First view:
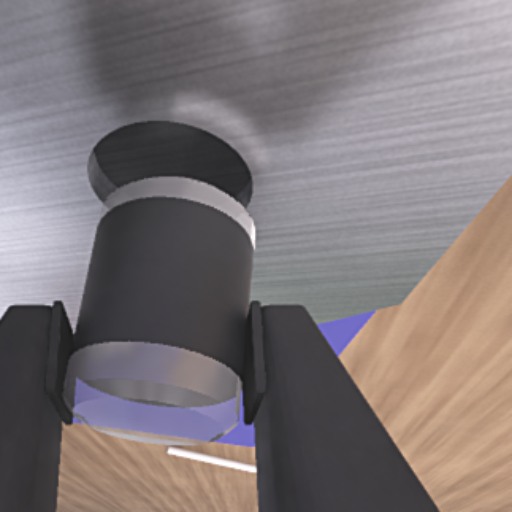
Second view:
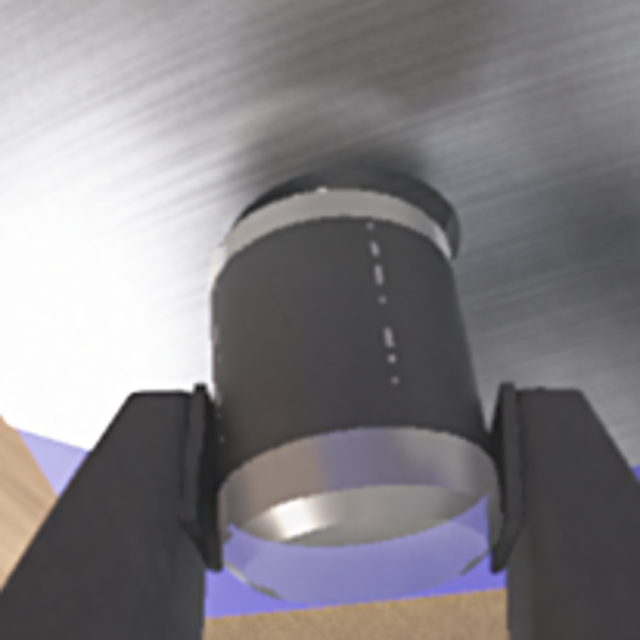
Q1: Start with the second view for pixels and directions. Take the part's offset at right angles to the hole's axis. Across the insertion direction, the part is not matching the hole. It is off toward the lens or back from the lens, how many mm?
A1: Toward the lens, 4 mm.

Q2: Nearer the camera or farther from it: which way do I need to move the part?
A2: Farther from it.

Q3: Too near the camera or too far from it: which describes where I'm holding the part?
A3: Too near the camera.

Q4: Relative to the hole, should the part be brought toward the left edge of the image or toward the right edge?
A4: It should be brought toward the right edge.
